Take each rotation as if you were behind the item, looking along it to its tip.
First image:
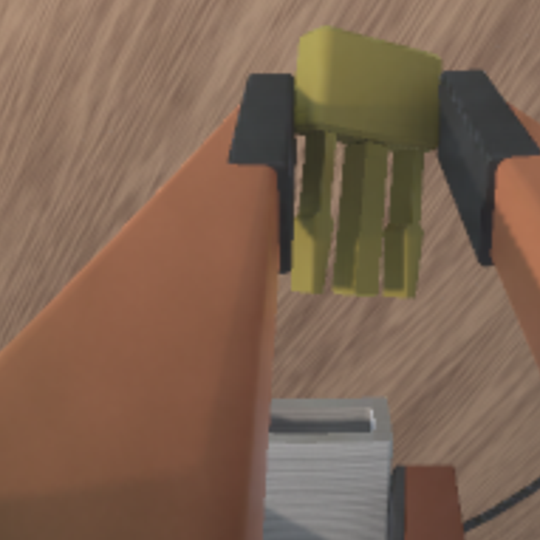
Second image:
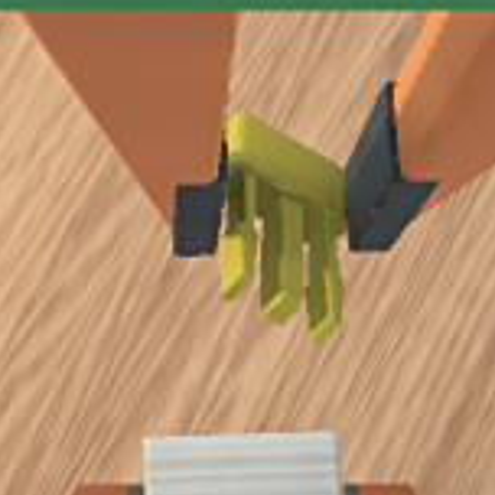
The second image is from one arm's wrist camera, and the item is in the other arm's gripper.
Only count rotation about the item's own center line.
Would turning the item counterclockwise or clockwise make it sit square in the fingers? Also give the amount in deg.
Clockwise, 32 degrees
